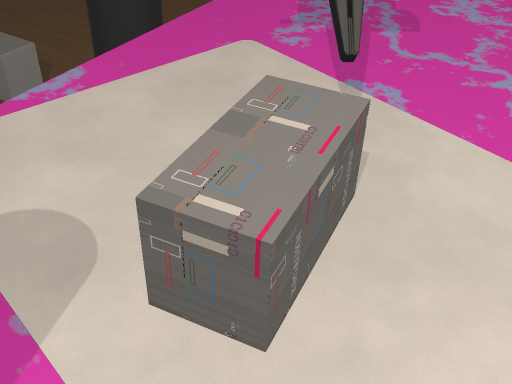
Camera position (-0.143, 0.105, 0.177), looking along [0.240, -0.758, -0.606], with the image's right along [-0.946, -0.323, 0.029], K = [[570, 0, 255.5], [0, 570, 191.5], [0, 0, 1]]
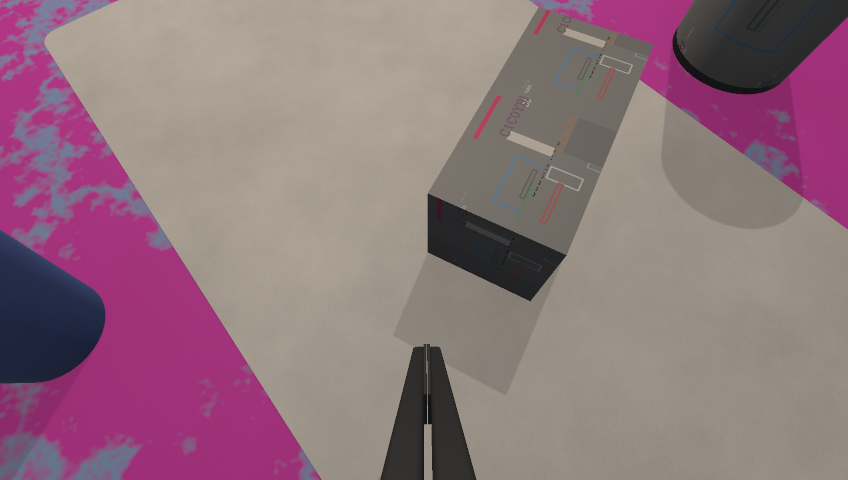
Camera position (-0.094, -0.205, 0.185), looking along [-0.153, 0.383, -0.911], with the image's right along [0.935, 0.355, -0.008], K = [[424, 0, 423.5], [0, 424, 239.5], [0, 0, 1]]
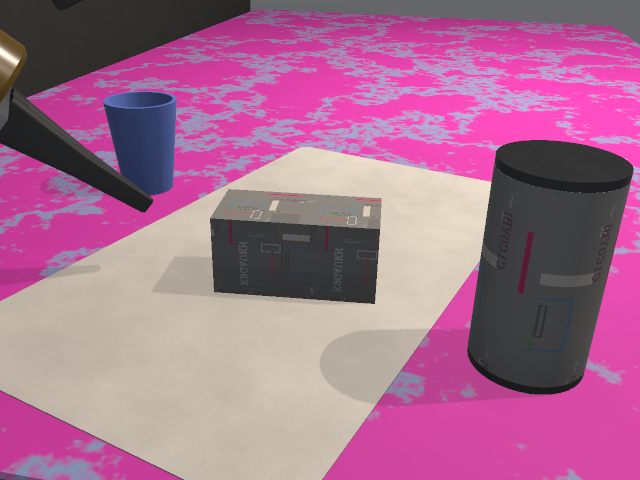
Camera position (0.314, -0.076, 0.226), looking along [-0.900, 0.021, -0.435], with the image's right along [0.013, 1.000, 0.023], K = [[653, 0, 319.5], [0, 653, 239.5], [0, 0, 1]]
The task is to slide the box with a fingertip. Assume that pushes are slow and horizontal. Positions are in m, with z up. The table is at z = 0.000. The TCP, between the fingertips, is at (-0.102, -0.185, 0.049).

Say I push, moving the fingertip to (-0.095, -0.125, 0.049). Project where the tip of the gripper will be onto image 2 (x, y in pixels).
(503, 207)

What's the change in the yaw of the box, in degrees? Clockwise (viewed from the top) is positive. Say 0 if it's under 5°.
0
